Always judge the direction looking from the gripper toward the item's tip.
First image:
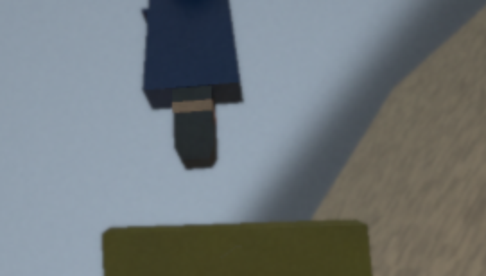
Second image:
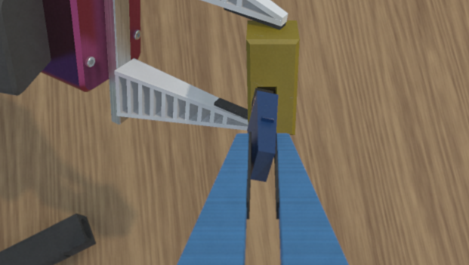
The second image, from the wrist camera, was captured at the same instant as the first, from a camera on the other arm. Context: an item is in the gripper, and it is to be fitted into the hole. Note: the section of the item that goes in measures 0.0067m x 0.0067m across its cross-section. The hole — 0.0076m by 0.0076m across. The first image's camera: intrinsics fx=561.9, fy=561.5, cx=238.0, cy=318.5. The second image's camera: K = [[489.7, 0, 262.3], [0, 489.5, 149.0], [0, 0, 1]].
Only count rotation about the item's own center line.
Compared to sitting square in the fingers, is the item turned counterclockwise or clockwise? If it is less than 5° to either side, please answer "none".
Clockwise
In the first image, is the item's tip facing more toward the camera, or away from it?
Toward
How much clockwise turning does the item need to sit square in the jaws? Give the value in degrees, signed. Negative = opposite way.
-13
